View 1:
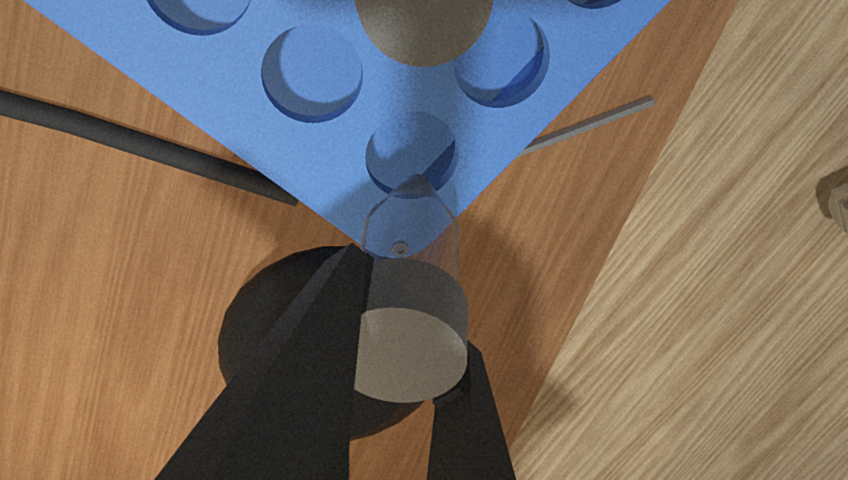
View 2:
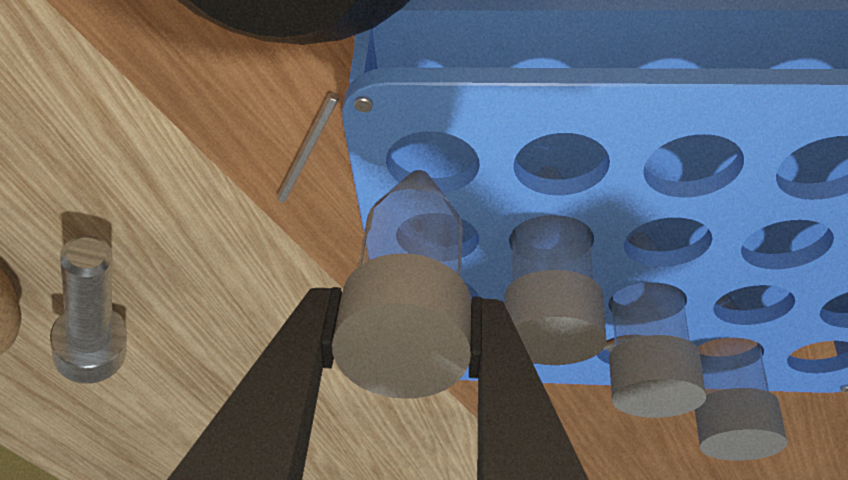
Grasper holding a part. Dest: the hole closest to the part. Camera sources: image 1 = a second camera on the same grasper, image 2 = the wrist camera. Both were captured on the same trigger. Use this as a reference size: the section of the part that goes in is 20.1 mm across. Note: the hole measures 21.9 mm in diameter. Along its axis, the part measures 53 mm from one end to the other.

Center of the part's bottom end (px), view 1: [416, 183]
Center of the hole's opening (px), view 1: [412, 156]
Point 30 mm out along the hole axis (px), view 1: [432, 214]
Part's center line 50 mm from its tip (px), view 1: [399, 343]
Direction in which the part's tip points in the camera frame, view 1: [0.05, -0.63, 0.78]
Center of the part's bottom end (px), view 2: [419, 179]
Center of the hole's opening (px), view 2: [432, 163]
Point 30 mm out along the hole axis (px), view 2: [424, 271]
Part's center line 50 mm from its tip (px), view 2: [402, 339]
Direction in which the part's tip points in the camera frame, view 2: [0.05, -0.63, 0.78]
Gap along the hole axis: 7 mm
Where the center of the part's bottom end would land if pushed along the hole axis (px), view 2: [421, 156]
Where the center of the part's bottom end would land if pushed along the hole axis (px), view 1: [412, 171]
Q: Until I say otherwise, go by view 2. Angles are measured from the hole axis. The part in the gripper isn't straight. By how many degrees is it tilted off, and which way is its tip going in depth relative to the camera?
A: 16°, tip away from the camera
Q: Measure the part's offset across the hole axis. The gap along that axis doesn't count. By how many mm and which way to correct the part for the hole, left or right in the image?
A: 3 mm right
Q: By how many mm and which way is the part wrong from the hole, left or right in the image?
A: 3 mm left
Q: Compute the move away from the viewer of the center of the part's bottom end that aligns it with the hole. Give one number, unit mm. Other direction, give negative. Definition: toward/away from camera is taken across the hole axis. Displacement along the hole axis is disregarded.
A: 2
